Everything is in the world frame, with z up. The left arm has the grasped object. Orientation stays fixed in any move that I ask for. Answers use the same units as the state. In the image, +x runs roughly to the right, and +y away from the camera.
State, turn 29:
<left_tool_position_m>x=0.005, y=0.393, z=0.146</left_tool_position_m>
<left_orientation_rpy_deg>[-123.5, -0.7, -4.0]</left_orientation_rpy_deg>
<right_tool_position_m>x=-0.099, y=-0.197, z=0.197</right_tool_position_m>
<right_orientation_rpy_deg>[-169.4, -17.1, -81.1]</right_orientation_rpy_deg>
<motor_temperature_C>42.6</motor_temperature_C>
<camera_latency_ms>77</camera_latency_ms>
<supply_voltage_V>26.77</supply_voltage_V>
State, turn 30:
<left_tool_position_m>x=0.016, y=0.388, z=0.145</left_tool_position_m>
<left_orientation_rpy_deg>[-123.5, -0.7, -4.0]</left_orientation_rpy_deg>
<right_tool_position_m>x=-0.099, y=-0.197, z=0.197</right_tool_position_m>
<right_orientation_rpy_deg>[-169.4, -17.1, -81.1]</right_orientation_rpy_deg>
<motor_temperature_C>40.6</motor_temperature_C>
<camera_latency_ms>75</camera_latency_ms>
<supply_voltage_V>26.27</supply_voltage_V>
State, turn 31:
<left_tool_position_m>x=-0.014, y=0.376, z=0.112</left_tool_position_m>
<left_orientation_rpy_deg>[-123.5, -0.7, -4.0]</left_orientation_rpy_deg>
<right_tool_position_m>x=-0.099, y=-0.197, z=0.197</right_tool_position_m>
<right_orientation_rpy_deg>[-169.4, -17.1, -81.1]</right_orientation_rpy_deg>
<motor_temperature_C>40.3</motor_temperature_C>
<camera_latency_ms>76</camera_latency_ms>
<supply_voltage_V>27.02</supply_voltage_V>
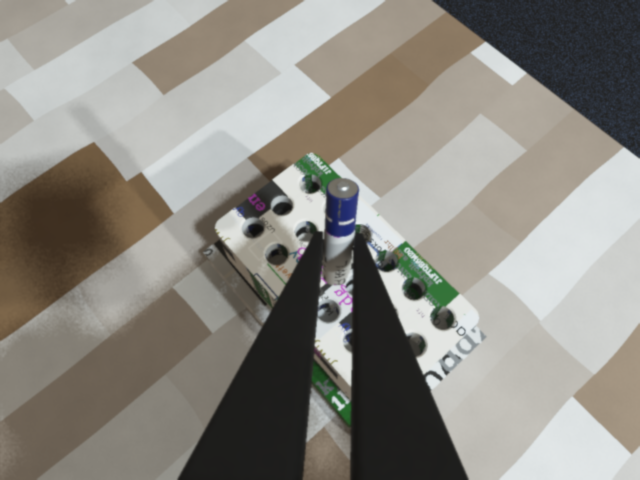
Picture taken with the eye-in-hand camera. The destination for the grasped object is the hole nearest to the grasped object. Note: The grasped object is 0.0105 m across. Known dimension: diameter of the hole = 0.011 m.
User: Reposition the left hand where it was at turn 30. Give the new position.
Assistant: x=0.016, y=0.388, z=0.145
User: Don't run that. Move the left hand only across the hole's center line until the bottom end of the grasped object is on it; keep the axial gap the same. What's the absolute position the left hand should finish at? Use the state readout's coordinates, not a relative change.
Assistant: x=-0.017, y=0.375, z=0.112
